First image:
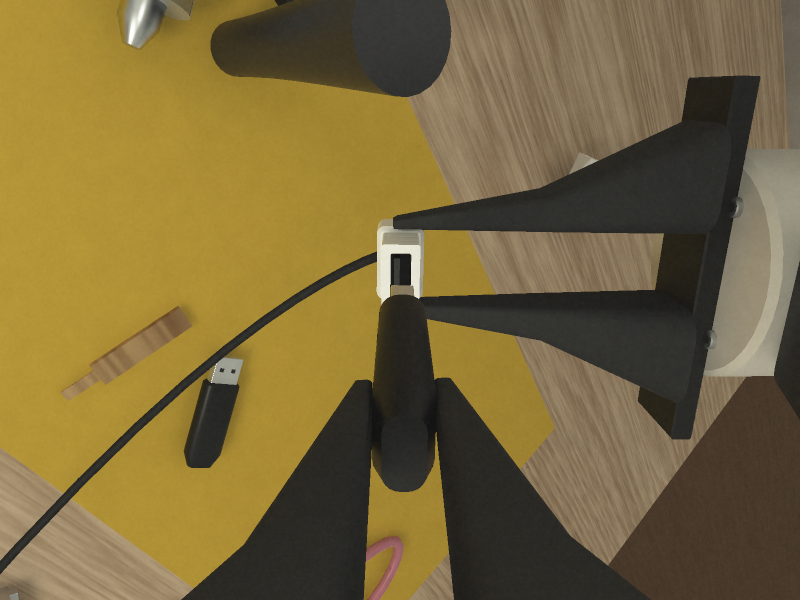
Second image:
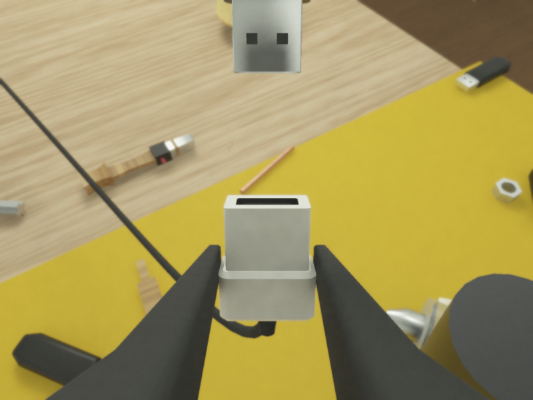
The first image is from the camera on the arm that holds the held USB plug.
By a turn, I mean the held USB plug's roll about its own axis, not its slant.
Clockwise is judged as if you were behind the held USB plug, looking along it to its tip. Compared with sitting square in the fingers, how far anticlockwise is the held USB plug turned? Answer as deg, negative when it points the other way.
-2.3

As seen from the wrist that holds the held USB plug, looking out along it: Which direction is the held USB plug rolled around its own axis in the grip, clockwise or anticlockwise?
Clockwise

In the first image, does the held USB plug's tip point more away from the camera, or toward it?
Away
